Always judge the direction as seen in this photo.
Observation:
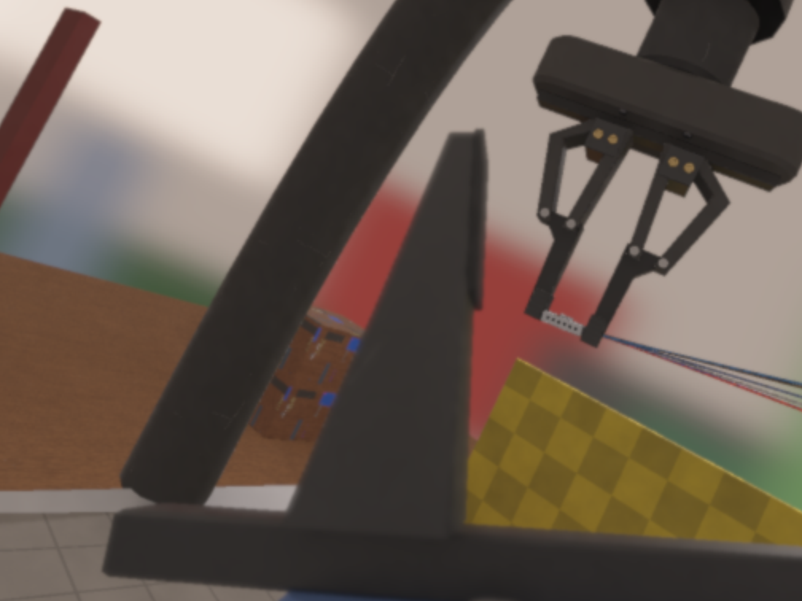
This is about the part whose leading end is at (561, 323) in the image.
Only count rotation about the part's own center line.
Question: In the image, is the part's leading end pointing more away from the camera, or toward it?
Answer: toward
